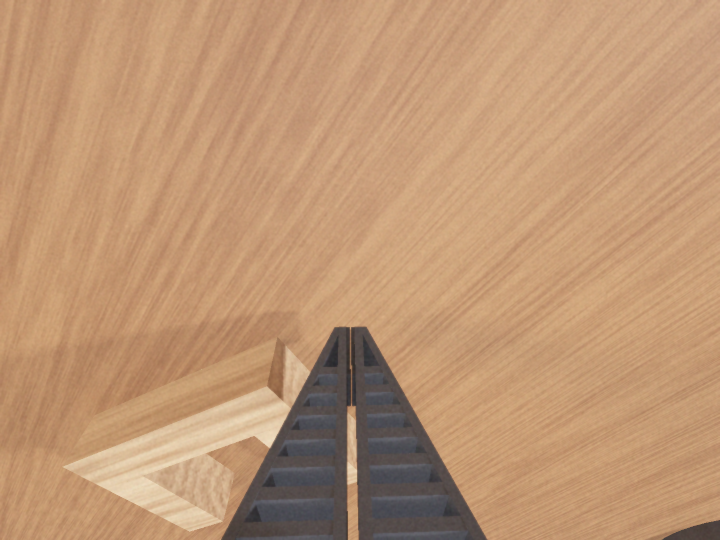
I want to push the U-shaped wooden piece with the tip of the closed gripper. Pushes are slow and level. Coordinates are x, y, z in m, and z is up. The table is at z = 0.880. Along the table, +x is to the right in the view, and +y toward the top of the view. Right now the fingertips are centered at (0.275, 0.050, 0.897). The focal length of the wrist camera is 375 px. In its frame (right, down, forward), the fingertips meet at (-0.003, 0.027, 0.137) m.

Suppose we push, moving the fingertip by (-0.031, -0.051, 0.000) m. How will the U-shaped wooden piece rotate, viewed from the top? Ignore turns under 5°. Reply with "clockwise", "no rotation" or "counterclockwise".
clockwise
